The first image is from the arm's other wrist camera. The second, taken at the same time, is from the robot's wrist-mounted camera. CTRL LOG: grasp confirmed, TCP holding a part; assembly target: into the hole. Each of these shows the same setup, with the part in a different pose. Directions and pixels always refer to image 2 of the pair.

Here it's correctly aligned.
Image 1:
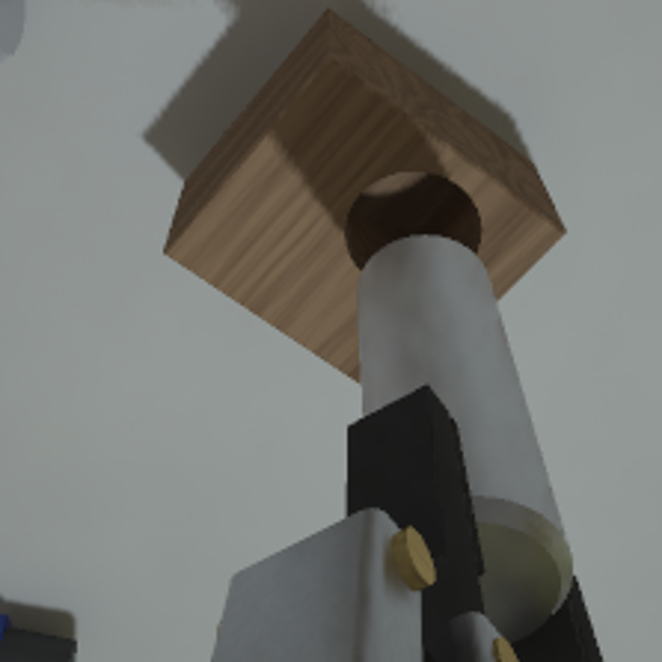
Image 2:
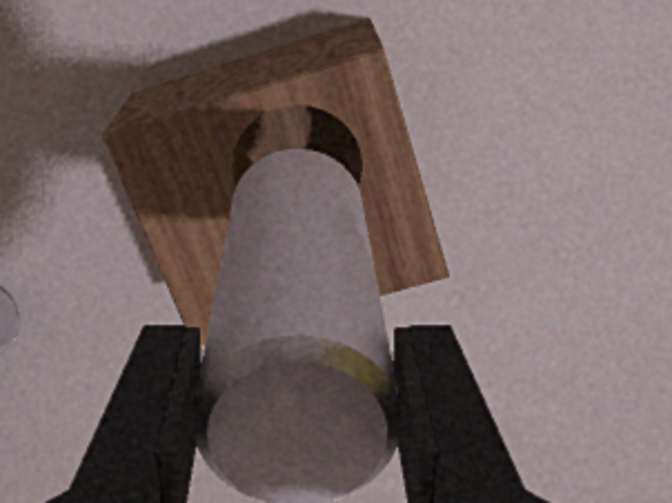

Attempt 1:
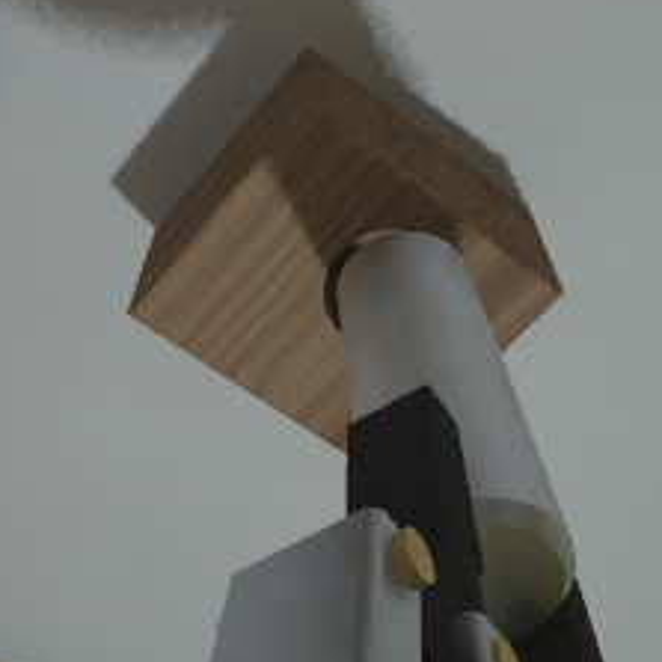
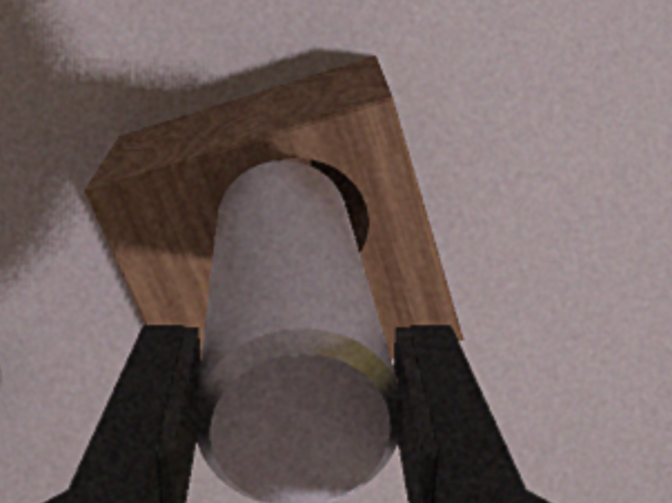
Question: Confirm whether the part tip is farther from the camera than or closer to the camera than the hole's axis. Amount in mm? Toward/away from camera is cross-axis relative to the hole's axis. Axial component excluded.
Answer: 2.7 mm closer
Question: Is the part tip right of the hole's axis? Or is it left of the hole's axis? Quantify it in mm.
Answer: 3.1 mm left
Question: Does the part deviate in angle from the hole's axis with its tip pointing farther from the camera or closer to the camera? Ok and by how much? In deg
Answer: 3.0° farther
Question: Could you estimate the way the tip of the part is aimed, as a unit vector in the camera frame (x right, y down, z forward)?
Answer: [-0.05, -0.30, 0.95]
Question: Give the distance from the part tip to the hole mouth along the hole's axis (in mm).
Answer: 2.8

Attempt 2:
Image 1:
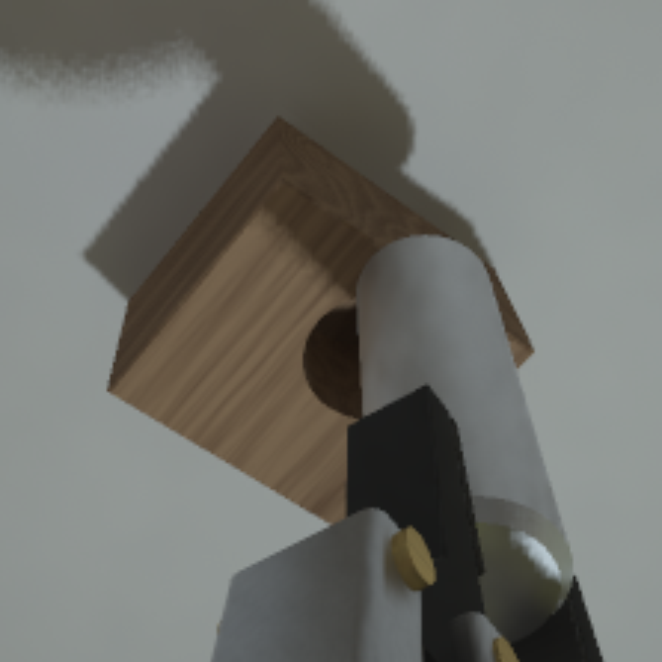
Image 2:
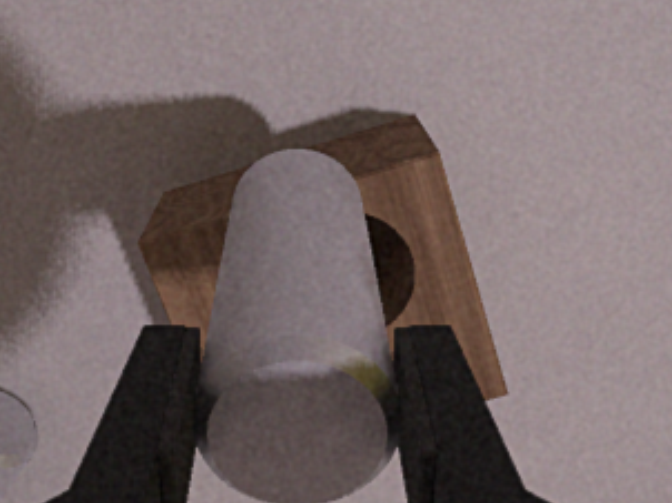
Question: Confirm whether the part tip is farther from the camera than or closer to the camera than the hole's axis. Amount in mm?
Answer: 17.3 mm closer
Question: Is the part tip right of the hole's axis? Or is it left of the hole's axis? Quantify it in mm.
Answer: 8.4 mm left
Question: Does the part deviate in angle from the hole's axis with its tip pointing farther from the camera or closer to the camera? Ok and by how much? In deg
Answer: 5.1° closer
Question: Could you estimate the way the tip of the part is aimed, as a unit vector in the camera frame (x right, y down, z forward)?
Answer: [0.00, -0.35, 0.94]
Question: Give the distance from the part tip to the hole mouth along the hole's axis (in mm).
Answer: 3.3

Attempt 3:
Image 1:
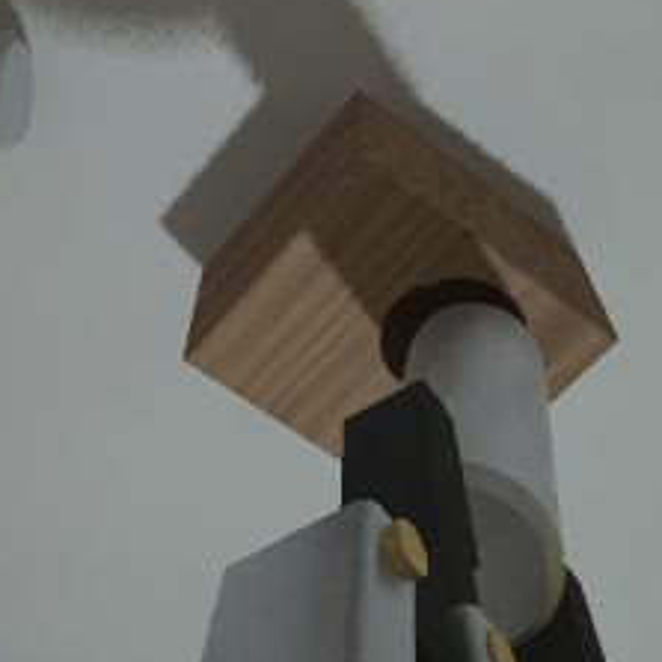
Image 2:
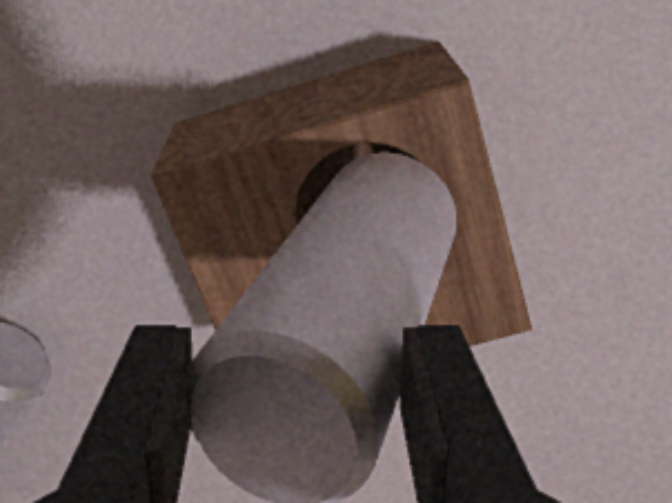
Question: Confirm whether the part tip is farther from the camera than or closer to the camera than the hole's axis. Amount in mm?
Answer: 0.7 mm closer
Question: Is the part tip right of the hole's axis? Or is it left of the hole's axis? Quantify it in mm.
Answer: 4.5 mm right
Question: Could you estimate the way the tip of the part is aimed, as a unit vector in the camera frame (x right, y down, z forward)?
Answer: [0.33, -0.33, 0.88]
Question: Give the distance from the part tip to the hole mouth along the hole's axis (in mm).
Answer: 3.6

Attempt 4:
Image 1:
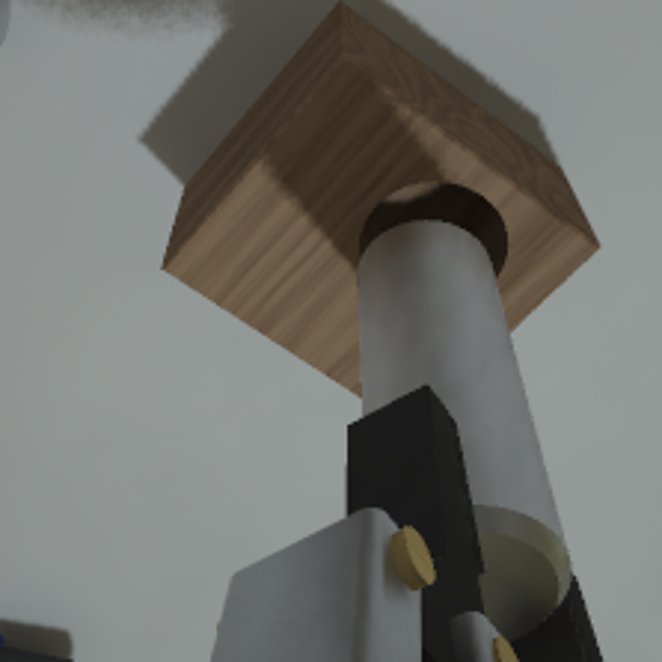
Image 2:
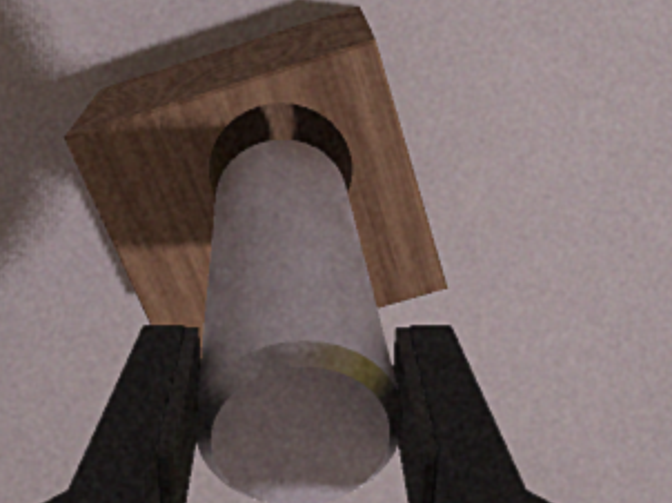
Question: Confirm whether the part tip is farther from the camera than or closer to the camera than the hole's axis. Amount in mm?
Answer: 2.8 mm farther
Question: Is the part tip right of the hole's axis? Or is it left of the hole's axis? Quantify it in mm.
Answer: 0.1 mm right
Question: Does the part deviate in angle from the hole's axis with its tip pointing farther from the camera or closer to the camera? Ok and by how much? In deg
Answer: 1.5° closer
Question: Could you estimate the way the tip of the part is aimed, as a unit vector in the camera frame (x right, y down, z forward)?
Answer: [-0.06, -0.38, 0.92]
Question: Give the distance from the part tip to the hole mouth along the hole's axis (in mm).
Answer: 5.3

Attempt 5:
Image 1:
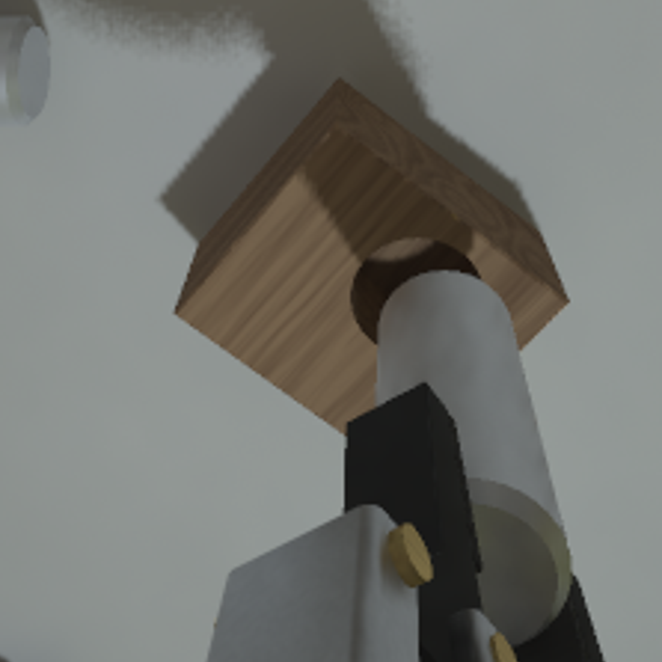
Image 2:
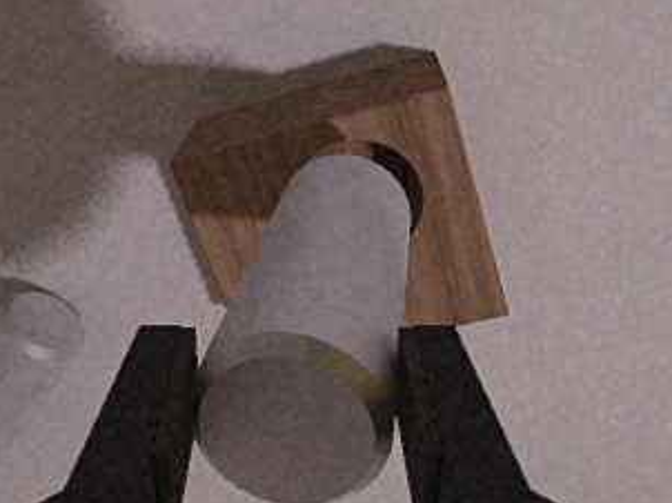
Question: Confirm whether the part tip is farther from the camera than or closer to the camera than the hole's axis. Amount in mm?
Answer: 6.3 mm closer
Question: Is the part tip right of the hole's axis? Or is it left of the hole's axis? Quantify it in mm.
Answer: 2.5 mm left
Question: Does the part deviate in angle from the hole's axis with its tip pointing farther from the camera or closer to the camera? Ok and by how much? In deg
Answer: 0.6° farther
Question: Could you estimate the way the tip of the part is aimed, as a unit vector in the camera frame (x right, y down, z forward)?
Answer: [0.17, -0.32, 0.93]
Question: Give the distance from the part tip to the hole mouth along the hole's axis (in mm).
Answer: 19.6
